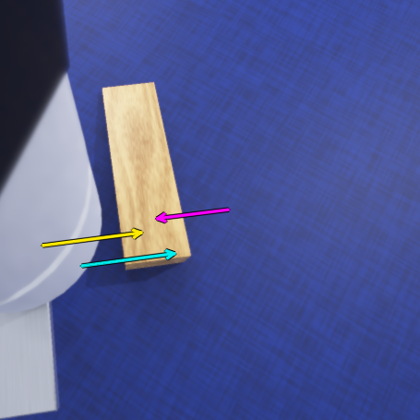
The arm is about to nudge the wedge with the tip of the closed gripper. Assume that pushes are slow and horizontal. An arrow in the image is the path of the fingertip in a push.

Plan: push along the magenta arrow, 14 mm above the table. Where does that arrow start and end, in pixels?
From [228, 209] to [157, 218]

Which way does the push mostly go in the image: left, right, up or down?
left

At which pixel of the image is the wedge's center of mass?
[144, 190]

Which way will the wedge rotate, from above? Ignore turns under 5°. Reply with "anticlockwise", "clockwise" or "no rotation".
clockwise
